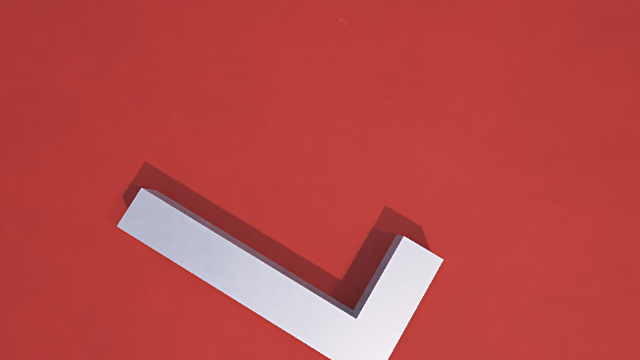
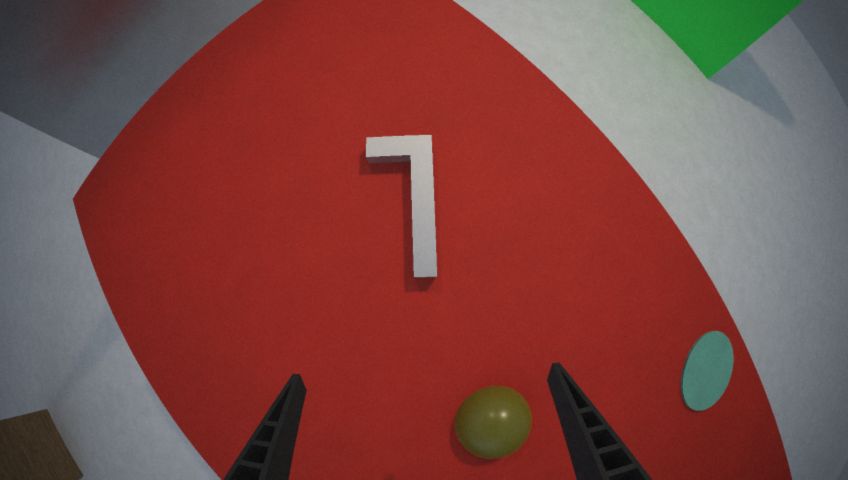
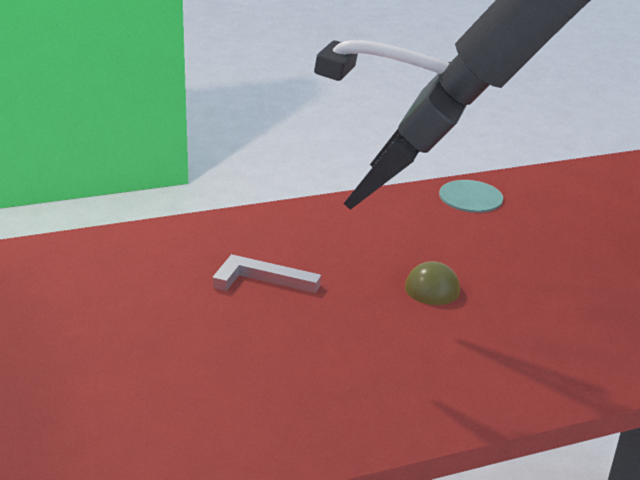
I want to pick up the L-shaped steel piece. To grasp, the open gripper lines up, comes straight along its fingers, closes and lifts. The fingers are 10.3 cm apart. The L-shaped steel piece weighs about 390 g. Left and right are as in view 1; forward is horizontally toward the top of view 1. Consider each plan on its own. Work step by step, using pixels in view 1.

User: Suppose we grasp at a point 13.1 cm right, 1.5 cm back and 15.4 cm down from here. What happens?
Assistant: Open fingertips: (286, 284) and (401, 87)
Their height above the table: 0.7 cm
Way in: a finger hits the L-shaped steel piece at (255, 276).
Answer: A finger hits the L-shaped steel piece on the way in.

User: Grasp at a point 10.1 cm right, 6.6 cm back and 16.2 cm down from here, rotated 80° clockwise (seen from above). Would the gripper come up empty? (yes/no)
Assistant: Open fingertips: (175, 255) and (386, 338)
Their height above the table: -0.1 cm
Way in: a finger hits the L-shaped steel piece at (412, 309).
Answer: yes
